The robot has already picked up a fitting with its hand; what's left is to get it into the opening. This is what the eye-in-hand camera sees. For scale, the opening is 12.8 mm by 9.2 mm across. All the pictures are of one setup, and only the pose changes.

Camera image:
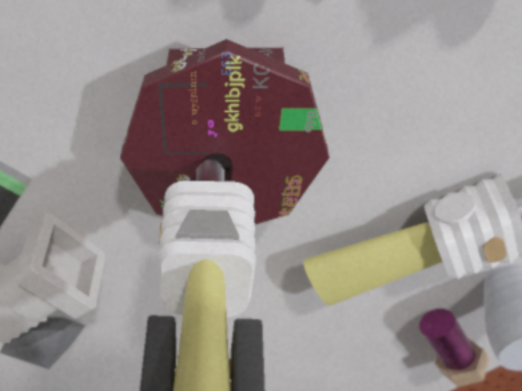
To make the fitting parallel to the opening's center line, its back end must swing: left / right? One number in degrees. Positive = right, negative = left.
0

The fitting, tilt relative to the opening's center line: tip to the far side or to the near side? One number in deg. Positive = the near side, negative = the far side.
0

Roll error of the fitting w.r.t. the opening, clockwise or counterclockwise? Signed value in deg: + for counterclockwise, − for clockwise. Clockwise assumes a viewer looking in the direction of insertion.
-2

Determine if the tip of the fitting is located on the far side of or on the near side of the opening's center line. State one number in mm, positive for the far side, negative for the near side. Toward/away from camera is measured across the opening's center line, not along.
0

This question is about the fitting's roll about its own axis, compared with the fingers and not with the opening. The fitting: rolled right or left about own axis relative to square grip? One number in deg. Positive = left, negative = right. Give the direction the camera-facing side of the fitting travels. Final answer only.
0

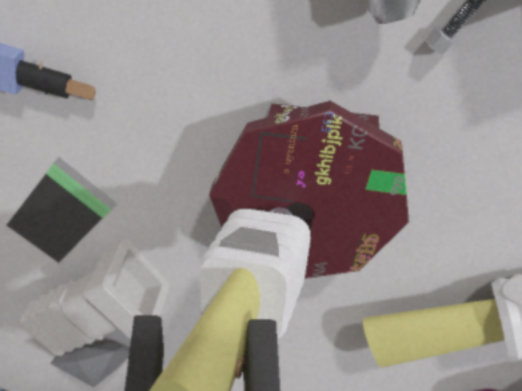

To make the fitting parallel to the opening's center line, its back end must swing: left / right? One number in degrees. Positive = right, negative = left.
+9

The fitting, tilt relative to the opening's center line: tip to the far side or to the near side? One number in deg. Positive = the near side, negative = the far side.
-9

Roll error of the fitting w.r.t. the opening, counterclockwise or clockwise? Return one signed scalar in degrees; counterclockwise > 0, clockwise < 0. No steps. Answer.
+5

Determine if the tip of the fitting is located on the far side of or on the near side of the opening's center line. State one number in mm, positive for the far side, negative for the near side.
0

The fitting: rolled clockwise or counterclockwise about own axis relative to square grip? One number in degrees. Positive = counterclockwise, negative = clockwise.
+2

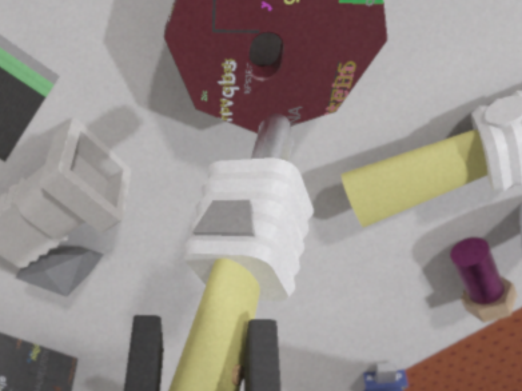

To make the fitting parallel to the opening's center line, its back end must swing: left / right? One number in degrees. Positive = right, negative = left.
+16

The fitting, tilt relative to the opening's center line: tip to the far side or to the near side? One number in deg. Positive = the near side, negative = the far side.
+14

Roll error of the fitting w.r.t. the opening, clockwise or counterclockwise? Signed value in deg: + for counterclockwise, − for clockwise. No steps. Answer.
+22

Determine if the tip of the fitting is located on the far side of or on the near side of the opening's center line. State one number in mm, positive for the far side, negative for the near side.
+6

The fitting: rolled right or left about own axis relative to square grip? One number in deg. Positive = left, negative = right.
+24

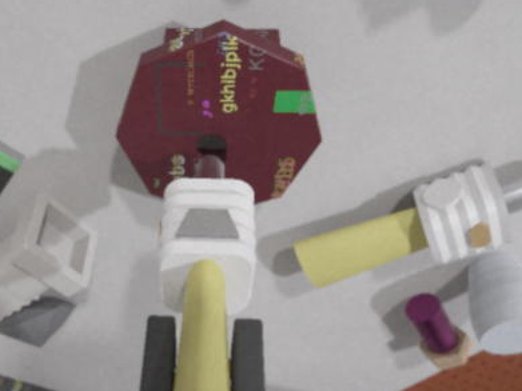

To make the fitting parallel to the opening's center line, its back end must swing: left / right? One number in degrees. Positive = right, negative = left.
0

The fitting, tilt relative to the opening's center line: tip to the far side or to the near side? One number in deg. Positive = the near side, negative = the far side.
0

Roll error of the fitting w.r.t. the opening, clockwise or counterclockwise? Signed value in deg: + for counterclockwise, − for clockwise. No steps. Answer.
0

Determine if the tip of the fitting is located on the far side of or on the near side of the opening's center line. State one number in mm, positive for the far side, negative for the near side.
0

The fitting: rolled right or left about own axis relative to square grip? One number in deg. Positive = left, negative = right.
0

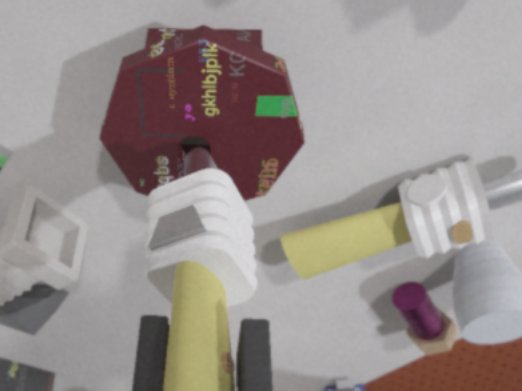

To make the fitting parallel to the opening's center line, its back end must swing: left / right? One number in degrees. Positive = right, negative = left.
-2

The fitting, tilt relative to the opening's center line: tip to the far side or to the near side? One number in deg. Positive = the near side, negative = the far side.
-1

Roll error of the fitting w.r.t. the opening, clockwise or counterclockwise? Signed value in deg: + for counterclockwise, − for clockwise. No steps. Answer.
+27

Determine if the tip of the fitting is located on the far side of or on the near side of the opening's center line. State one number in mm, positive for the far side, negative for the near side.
-4

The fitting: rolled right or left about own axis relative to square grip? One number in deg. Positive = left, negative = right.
+27

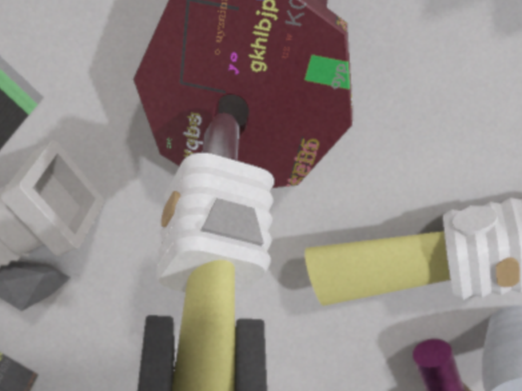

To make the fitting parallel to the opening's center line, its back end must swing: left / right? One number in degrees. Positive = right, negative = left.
-13

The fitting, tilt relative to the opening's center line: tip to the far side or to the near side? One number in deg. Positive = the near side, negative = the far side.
+18

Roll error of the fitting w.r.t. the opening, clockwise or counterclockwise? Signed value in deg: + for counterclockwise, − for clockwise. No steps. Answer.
-17

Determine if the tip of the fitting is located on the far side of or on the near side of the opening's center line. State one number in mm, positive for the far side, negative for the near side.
-1

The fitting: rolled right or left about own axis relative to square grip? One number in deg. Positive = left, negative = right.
-20

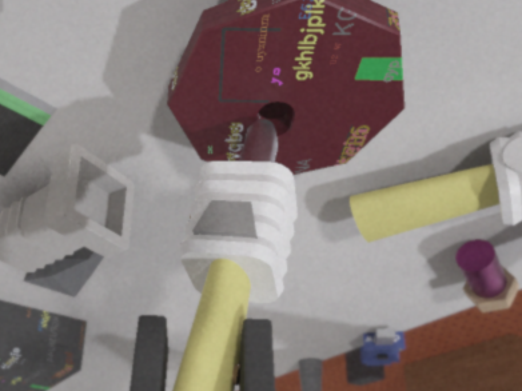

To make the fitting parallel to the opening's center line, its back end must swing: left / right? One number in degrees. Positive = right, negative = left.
+11

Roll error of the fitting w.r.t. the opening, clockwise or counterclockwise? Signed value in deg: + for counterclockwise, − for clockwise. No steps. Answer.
+14

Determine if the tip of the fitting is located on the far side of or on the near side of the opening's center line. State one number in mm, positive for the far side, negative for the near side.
+1

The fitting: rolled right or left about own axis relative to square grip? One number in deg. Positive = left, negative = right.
+14

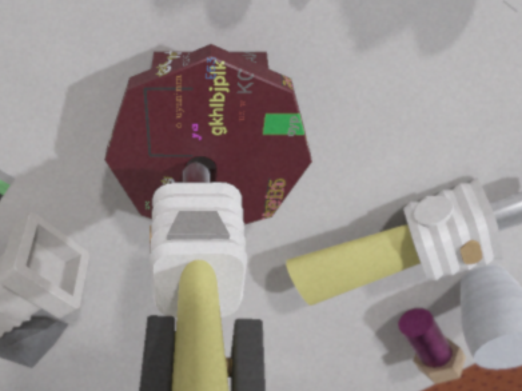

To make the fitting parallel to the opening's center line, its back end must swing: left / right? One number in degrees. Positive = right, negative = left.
-2

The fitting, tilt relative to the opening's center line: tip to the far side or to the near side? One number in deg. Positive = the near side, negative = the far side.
-2

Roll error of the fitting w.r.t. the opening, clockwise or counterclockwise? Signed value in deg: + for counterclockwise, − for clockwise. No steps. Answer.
0

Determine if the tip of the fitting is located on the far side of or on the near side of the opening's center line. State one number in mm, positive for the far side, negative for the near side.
0

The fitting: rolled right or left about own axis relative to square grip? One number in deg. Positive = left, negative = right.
0
